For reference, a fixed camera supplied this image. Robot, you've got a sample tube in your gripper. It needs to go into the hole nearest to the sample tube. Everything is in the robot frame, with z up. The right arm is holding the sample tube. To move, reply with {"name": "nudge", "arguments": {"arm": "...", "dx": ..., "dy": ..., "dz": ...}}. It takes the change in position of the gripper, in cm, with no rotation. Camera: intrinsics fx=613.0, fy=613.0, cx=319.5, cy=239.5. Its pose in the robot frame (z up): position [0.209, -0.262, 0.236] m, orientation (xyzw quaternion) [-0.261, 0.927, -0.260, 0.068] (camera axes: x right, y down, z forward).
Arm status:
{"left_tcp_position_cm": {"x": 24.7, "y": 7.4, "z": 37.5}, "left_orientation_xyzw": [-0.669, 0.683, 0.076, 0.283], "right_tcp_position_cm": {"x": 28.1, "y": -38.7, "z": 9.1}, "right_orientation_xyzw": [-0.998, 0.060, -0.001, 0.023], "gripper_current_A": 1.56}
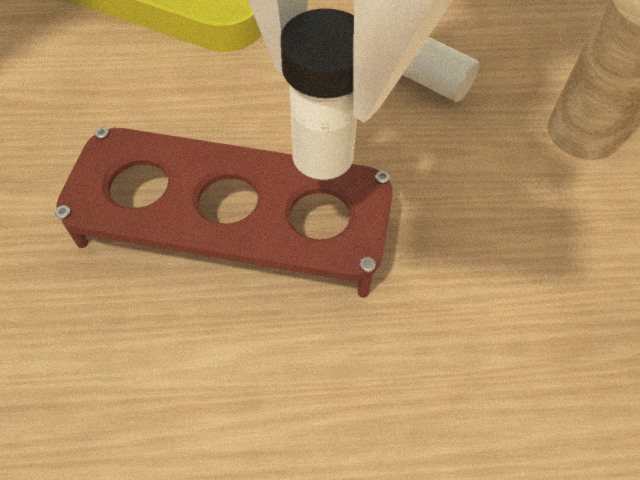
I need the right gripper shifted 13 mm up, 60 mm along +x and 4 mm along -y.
{"name": "nudge", "arguments": {"arm": "right", "dx": 6.0, "dy": -0.4, "dz": 1.3}}
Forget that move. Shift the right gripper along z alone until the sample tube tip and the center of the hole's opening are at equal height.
{"name": "nudge", "arguments": {"arm": "right", "dx": 0.0, "dy": 0.0, "dz": -3.4}}
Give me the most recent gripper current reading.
1.56 A
